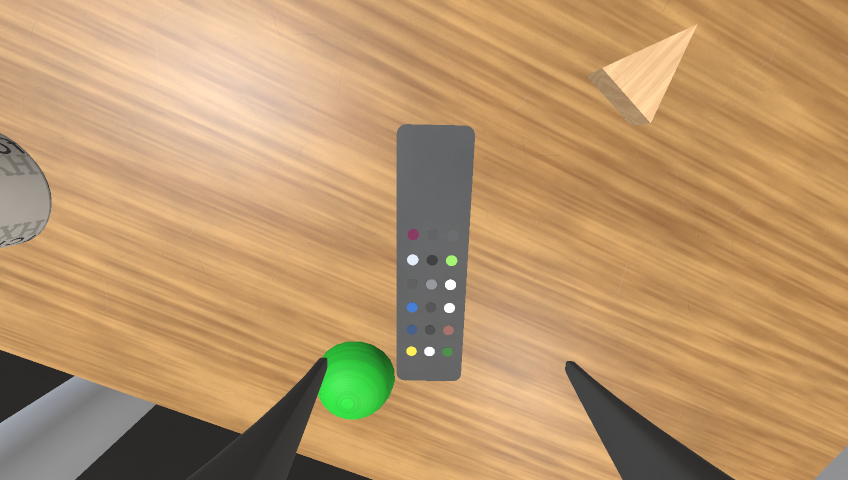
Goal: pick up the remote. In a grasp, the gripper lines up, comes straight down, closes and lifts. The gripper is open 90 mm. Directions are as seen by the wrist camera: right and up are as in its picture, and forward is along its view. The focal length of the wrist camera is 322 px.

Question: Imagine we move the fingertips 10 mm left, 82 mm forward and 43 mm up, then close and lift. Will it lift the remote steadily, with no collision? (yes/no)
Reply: yes
